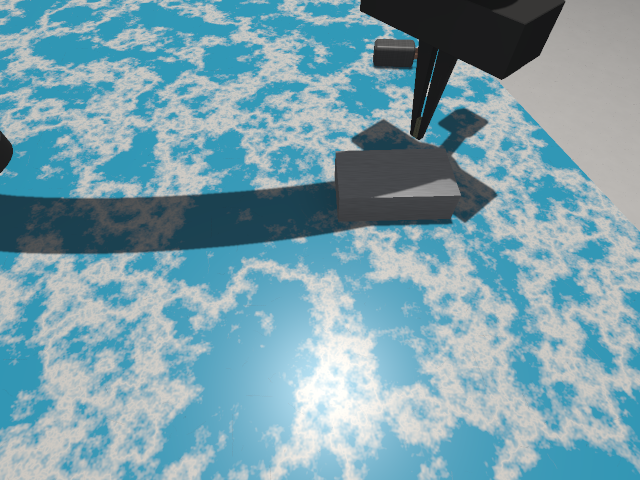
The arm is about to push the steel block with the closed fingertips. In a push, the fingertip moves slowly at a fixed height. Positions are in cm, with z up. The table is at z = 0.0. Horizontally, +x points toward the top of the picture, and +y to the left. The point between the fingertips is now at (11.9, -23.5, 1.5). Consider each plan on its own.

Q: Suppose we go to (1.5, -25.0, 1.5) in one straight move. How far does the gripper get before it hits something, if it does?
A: About 2.5 cm

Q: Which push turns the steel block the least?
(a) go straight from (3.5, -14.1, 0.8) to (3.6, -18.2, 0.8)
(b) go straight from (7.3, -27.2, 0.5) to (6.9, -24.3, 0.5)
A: (b)

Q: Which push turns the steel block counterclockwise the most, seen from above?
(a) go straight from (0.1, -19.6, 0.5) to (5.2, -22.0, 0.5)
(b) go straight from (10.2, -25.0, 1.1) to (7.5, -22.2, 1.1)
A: (a)

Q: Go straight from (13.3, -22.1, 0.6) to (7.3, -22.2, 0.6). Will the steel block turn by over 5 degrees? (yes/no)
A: yes

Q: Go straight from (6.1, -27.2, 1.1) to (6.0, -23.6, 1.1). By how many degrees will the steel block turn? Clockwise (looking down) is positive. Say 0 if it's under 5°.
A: 0

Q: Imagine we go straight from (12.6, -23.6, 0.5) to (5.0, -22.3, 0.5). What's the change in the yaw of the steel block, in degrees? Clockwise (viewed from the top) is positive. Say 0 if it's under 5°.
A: 37

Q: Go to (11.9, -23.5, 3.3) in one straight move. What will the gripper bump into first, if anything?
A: Nothing

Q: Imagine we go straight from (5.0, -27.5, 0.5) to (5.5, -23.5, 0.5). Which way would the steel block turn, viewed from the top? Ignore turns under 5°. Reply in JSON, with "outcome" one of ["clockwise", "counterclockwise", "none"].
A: {"outcome": "none"}

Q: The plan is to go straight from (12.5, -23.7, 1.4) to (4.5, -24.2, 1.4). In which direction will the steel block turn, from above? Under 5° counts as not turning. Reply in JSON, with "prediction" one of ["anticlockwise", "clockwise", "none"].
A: {"prediction": "clockwise"}

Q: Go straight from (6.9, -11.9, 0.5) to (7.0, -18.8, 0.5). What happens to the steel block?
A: It slides, and turns clockwise by about 5° (seen from above).
